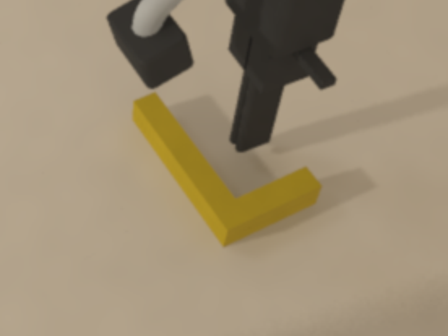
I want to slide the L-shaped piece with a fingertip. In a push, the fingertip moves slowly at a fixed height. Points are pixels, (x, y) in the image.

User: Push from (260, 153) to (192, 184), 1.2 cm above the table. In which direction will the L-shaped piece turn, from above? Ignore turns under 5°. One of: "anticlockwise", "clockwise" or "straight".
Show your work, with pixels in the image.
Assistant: In the image, it goes mostly left.
The center of mass is at (215, 177).
The push's line passes through the center of mass.
Pushing left, through the center of mass, slides it with almost no turn.
Answer: straight
